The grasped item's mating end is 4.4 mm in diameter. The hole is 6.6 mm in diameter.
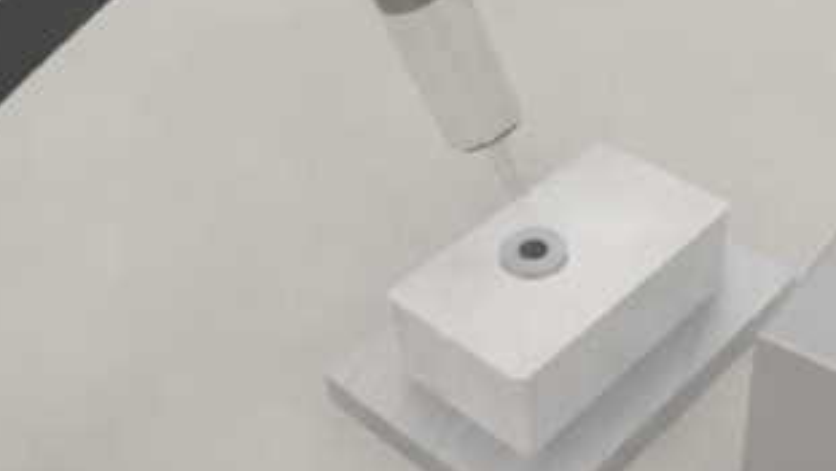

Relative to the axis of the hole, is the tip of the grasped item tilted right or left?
right

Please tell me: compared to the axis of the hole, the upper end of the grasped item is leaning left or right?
left

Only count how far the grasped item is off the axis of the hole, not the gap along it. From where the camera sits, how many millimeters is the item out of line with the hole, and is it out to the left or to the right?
1.8 mm, to the left

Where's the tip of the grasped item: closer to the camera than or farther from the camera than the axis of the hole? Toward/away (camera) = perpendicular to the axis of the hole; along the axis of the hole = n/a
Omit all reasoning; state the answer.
farther

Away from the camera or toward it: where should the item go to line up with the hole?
Toward it

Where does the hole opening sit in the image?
[533, 249]

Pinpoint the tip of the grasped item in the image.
[520, 194]

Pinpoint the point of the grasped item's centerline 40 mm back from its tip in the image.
[441, 38]

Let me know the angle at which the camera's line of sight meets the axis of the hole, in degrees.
49°

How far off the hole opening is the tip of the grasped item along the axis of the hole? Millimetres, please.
11.9 mm

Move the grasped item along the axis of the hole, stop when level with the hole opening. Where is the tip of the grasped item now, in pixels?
[524, 239]

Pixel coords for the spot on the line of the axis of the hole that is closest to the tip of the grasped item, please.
[529, 204]
